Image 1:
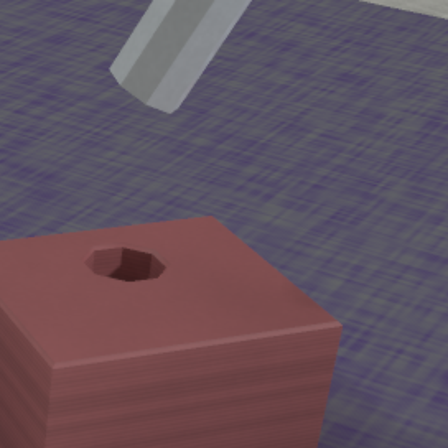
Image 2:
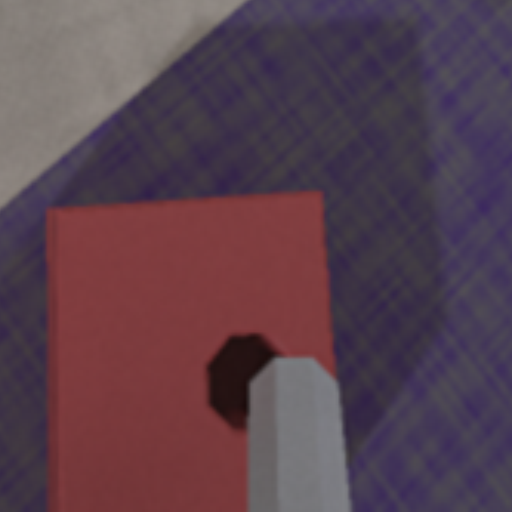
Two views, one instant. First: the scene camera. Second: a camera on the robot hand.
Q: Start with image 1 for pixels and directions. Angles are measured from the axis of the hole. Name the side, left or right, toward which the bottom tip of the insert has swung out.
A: left
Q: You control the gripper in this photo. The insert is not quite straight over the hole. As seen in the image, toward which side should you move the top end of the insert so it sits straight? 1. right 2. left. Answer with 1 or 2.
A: 2
